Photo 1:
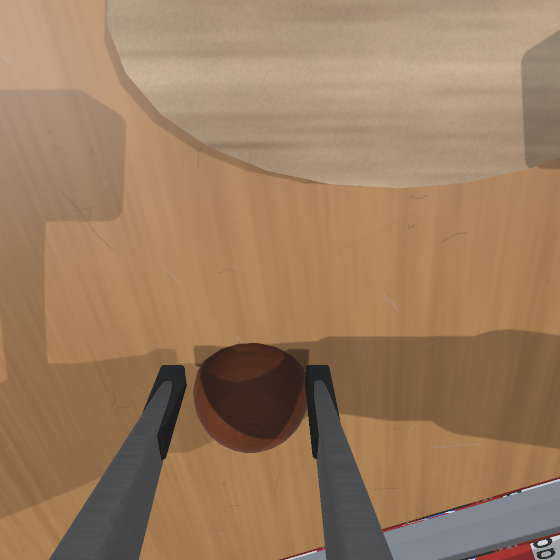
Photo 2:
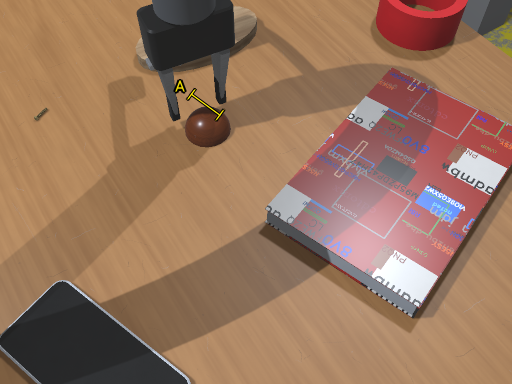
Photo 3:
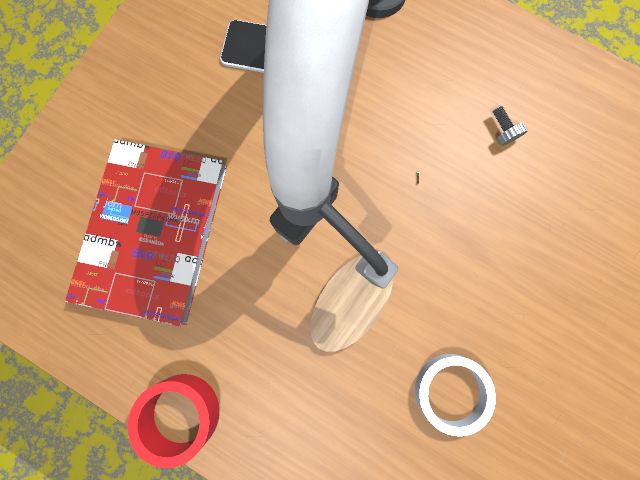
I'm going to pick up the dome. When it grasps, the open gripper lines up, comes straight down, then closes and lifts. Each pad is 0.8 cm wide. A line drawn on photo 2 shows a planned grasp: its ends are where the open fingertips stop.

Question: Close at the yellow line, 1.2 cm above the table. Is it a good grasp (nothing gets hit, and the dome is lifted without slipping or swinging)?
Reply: No

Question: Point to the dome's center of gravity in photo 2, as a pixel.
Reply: (207, 123)
